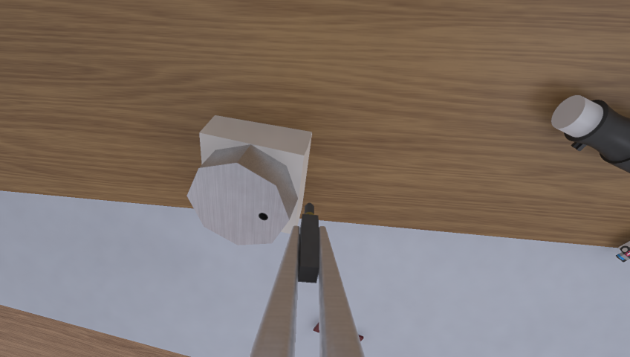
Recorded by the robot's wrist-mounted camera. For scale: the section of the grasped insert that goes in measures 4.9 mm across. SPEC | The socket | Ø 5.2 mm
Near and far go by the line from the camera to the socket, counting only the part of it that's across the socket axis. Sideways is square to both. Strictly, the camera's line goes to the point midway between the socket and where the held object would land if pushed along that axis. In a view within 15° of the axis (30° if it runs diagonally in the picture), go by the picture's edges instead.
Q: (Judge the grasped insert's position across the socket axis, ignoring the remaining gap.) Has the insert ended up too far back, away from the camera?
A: No
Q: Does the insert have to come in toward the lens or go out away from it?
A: out
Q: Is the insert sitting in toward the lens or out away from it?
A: in
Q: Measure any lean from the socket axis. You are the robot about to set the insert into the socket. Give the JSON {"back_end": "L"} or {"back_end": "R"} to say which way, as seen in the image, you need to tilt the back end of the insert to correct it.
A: {"back_end": "L"}
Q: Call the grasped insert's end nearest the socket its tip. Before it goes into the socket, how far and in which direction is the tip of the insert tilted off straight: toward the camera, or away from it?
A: 4° away from the camera
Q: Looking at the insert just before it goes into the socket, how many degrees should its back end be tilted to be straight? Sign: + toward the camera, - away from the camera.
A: -4°
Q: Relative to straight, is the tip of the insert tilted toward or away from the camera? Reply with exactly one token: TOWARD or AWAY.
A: AWAY
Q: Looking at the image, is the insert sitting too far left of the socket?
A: No
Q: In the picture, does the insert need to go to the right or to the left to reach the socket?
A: It needs to go to the left.
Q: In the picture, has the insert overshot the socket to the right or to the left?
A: It has overshot to the right.
